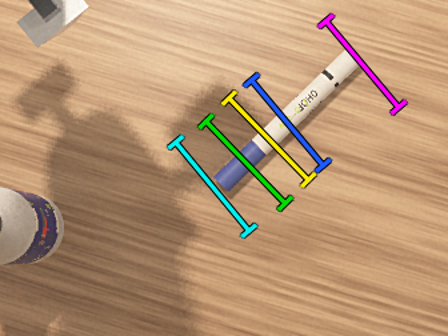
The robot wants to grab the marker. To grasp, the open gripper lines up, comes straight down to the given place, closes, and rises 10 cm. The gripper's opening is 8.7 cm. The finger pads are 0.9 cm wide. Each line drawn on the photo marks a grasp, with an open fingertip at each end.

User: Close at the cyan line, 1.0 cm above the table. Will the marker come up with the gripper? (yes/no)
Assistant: no
